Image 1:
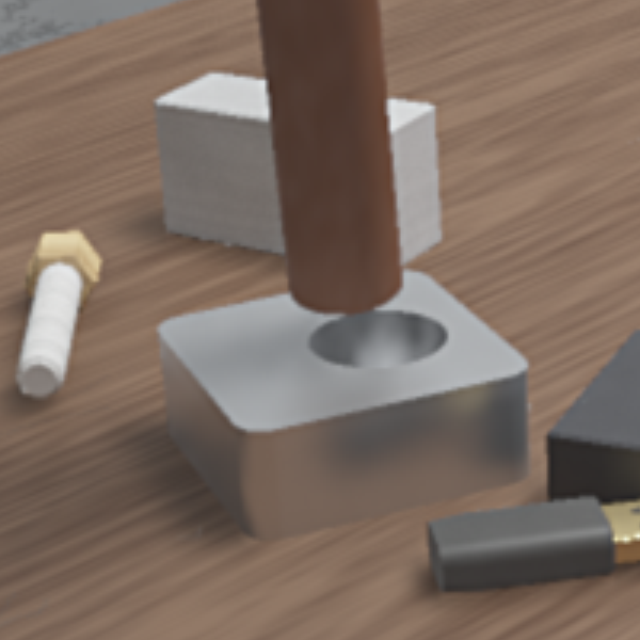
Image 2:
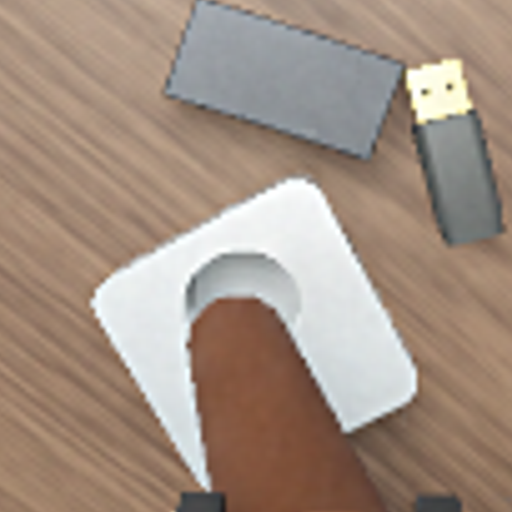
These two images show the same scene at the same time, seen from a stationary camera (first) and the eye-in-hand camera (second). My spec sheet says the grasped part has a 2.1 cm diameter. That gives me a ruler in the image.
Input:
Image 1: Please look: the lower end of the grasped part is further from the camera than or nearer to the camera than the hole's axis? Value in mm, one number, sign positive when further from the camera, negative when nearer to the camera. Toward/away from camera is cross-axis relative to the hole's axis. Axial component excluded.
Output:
0.9
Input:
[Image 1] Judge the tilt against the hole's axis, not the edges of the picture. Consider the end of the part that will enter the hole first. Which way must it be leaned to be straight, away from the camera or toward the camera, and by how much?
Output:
Toward the camera, 9°
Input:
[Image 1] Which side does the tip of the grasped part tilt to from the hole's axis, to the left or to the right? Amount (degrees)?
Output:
1° right
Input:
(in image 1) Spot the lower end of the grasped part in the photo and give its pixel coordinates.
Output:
(345, 284)
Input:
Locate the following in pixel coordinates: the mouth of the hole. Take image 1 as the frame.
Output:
(378, 338)
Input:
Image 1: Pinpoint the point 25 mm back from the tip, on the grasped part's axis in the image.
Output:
(334, 164)
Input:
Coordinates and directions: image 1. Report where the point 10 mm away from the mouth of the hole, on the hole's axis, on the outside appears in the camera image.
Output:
(374, 288)
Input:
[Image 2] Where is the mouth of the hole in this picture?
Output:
(242, 309)
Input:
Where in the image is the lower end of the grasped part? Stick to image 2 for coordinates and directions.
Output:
(237, 344)
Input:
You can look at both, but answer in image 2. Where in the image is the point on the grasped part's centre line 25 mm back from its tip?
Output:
(248, 375)
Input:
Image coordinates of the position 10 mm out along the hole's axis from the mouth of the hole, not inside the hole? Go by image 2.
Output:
(238, 318)
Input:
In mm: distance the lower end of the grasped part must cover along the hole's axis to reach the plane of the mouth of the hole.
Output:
10.7 mm
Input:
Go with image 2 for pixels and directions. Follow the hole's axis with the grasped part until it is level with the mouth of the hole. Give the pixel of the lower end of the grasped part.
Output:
(241, 332)
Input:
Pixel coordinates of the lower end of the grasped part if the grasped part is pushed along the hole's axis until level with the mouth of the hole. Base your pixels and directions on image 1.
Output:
(349, 338)
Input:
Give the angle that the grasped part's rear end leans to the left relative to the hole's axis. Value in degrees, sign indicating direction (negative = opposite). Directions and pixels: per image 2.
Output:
-9
